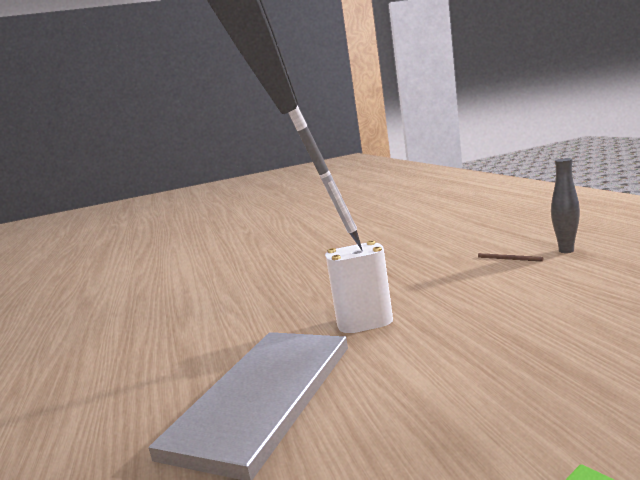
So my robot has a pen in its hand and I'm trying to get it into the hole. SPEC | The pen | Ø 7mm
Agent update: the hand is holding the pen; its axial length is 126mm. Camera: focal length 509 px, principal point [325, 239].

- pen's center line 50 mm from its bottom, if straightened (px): [351, 179]
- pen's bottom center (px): [362, 250]
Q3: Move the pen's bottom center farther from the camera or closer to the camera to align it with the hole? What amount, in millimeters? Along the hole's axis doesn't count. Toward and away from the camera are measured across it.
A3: Hard to tell from this view: probably between 6 mm closer and 4 mm farther. A closer look or another angle would help.
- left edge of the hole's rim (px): [351, 252]
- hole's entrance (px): [357, 251]
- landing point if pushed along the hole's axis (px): [362, 250]
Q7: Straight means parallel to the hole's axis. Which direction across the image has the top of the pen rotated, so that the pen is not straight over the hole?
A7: Left
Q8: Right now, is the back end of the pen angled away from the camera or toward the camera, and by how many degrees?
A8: Toward the camera, 7 degrees
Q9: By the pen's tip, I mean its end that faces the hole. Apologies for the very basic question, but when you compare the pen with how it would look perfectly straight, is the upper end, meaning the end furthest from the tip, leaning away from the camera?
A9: No
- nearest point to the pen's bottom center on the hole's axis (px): [357, 251]
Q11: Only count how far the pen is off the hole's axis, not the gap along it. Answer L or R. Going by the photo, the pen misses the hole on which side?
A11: R
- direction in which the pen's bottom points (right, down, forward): [0.43, 0.84, 0.34]
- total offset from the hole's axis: 4 mm
